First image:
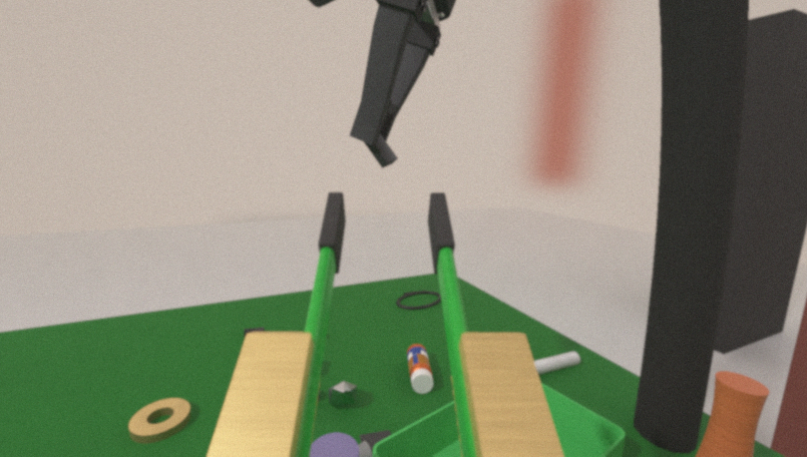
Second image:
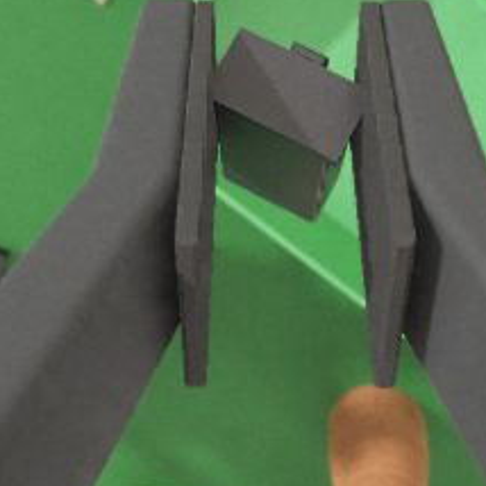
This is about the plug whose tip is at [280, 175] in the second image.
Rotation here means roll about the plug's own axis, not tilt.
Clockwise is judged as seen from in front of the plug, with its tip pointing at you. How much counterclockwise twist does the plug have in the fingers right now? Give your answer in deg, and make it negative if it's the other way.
28
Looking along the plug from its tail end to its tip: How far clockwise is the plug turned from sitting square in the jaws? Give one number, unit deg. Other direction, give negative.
28
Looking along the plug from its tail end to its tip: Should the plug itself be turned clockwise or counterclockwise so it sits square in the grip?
Counterclockwise
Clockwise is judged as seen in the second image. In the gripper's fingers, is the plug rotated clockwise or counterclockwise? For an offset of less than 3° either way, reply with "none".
Clockwise
